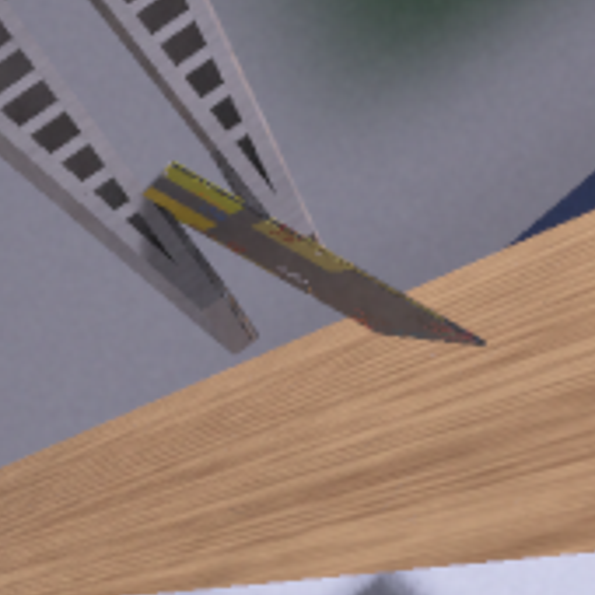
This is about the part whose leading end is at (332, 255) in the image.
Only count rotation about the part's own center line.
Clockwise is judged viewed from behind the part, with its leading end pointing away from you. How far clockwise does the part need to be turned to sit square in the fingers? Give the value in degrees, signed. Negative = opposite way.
-25
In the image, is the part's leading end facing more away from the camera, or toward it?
Toward
